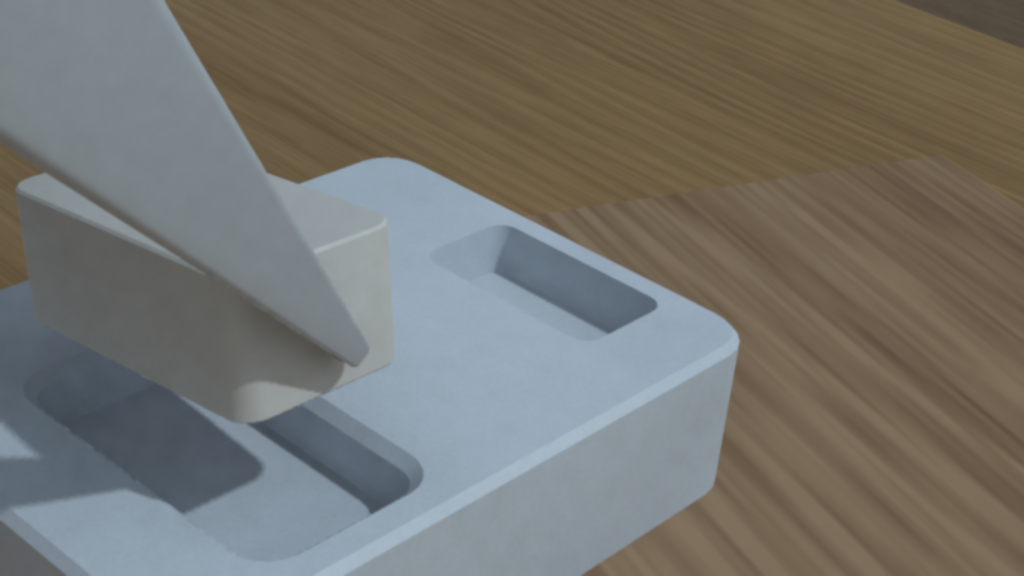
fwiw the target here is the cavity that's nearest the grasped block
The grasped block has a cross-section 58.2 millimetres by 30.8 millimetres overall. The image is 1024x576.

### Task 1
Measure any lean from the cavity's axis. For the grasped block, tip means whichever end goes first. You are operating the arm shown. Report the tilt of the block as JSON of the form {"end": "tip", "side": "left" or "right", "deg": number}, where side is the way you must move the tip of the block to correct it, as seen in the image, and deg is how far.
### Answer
{"end": "tip", "side": "left", "deg": 5}
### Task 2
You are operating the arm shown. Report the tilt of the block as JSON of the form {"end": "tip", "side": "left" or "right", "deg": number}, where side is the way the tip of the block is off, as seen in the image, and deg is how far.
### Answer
{"end": "tip", "side": "right", "deg": 5}
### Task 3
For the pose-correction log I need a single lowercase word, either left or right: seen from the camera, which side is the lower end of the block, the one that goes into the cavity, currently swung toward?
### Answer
right
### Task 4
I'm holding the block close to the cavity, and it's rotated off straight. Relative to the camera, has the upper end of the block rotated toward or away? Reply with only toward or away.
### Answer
away
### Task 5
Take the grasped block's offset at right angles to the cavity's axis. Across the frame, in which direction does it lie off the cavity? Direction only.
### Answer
left
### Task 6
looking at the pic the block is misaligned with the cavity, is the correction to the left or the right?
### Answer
to the right
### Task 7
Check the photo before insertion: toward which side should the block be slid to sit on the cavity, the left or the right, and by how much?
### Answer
The right, 2 mm
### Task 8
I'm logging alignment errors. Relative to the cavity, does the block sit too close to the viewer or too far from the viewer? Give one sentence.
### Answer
It sits too far from the viewer.
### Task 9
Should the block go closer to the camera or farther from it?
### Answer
Closer
